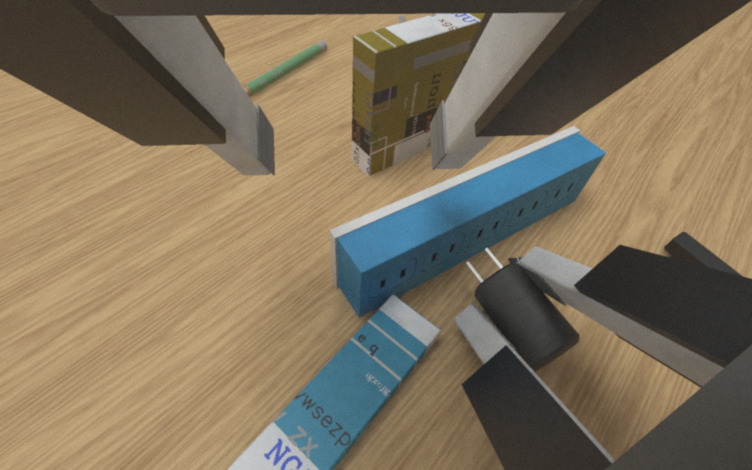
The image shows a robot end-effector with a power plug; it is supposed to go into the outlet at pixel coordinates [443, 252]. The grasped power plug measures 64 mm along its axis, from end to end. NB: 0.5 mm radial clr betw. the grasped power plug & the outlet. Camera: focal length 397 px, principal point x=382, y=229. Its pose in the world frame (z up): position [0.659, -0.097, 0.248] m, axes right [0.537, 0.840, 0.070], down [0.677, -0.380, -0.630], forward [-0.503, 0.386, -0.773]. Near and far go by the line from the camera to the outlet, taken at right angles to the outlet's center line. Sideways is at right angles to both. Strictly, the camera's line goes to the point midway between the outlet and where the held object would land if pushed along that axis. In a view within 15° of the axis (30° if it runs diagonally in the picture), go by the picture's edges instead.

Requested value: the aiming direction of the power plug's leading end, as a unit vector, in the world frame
[-1.00, 0.07, 0.02]
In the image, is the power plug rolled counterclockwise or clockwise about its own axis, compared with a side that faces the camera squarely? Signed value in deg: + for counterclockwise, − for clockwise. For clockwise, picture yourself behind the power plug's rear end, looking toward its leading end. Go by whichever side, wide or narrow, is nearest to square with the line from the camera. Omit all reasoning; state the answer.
-3
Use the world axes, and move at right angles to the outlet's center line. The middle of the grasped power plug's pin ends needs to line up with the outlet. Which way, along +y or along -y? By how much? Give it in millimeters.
-y, 16 mm
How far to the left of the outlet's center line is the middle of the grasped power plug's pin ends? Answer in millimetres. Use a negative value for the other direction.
-12
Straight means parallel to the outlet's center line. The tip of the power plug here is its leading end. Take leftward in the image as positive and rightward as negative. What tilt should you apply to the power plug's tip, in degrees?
4°
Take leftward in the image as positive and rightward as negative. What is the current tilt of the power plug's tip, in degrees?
-4°
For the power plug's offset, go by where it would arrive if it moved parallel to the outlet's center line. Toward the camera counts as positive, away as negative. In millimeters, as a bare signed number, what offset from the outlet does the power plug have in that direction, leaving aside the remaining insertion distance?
-10
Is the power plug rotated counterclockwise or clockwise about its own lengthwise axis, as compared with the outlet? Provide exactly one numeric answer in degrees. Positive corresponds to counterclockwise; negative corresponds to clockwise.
31
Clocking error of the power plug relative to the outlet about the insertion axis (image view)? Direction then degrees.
CCW 31 deg
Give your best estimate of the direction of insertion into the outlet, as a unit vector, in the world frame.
[-1.00, 0.00, 0.00]
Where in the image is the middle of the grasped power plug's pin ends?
x=477, y=256
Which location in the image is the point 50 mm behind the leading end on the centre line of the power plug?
x=537, y=332
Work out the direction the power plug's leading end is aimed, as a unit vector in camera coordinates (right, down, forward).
[-0.47, -0.72, 0.51]
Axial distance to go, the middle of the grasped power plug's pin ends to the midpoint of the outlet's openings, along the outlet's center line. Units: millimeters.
11 mm
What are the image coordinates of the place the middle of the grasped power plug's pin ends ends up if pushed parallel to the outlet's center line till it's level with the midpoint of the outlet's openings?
x=464, y=242
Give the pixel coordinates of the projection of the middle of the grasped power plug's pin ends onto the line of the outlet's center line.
x=455, y=267
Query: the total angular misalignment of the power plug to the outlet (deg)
4°
